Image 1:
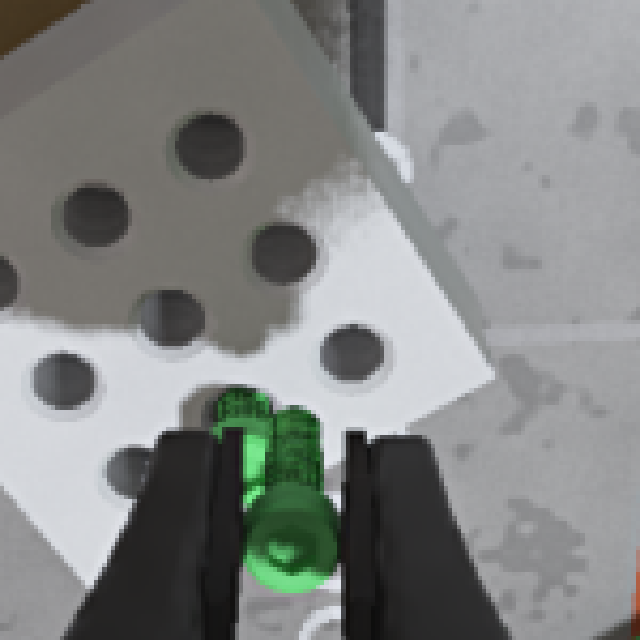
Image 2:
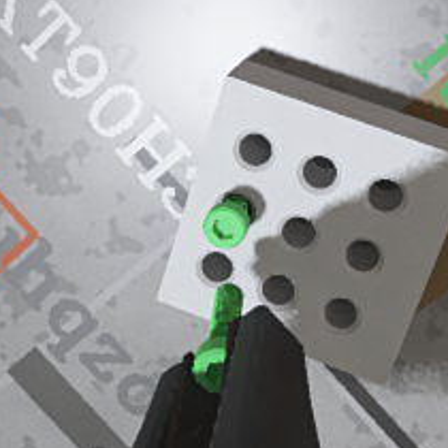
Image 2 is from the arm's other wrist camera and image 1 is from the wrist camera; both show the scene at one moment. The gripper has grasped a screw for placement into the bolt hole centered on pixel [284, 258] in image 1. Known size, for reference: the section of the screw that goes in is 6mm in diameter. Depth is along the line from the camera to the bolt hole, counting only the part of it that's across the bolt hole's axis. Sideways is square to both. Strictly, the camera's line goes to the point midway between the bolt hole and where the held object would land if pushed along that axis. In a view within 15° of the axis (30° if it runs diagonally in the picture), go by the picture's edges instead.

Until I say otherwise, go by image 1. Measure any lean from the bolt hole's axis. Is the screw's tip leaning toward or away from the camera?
It's leaning away from the camera.
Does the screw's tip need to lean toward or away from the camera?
It needs to lean toward the camera.
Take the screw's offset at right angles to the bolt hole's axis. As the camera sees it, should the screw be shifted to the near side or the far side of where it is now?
the near side
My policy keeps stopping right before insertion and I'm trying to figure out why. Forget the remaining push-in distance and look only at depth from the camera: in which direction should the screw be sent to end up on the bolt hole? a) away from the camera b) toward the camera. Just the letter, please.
b
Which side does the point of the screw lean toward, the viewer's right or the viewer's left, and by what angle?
The viewer's right, 2°
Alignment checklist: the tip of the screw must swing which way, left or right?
left
